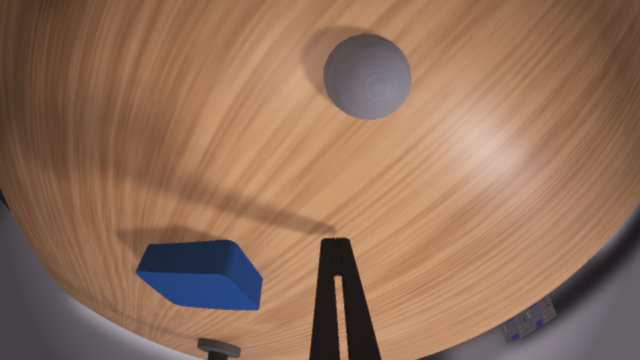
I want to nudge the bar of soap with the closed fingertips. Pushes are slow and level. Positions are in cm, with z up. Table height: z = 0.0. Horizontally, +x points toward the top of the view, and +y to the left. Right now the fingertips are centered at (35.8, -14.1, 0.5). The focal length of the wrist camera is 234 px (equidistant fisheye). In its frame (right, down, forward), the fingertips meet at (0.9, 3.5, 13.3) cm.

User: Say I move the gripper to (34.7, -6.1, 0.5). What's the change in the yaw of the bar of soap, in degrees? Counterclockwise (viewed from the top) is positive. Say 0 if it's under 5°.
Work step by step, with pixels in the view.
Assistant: The push goes from (334, 240) to (212, 249).
In the view, it goes mostly left.
The center of mass is at (197, 278). Projected to the push's height, it's at (200, 270).
The push's line passes above the center of mass.
Pushing left, above the center of mass, turns it counterclockwise.
Answer: 16

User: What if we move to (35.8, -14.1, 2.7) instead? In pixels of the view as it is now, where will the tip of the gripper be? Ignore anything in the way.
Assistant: (337, 272)

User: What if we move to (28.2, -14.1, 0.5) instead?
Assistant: (330, 294)
